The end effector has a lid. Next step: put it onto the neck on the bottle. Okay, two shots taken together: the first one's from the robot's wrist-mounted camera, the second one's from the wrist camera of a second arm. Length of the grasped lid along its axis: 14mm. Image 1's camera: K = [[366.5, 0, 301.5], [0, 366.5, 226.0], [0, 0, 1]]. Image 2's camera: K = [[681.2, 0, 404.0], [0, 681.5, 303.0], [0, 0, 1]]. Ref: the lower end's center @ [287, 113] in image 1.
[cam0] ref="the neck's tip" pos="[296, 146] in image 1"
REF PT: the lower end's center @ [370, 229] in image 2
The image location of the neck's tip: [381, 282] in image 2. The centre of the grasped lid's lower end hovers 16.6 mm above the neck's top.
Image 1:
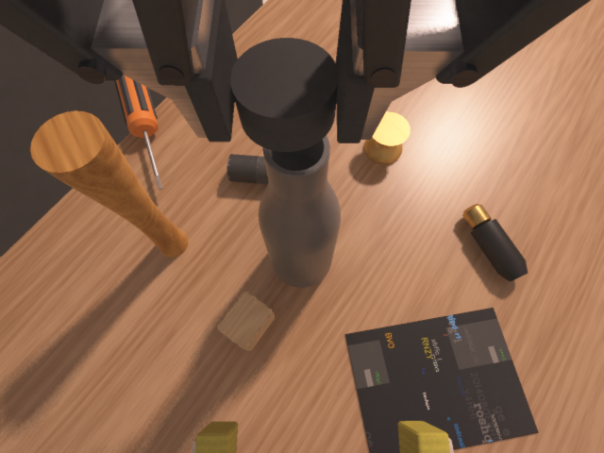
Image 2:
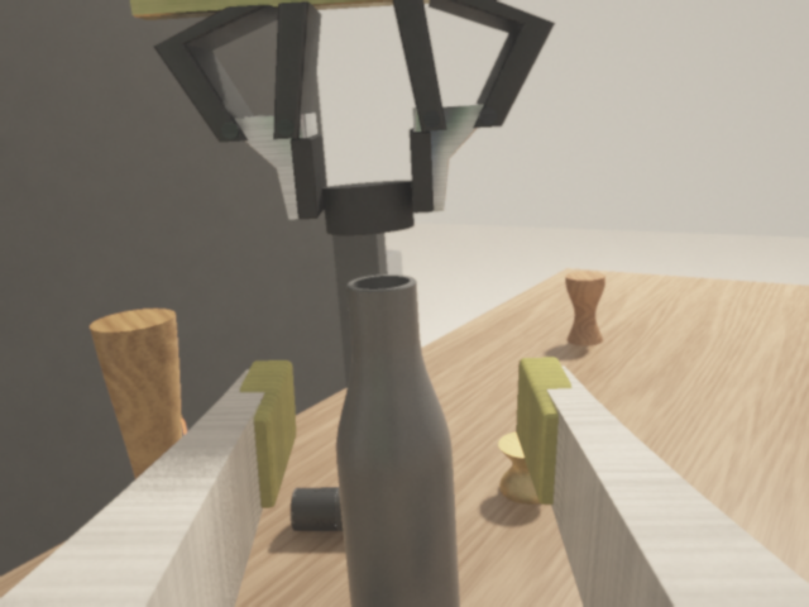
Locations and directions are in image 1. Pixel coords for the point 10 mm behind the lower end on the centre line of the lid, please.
[285, 86]

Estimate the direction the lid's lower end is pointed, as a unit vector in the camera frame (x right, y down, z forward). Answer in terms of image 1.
[0.03, 0.41, 0.91]

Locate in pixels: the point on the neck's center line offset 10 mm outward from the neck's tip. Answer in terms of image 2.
[379, 250]

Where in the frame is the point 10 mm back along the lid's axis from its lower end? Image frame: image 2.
[367, 196]

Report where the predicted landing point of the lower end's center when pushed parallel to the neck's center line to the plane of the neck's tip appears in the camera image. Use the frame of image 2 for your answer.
[374, 282]

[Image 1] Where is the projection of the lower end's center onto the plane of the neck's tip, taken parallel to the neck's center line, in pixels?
[290, 146]
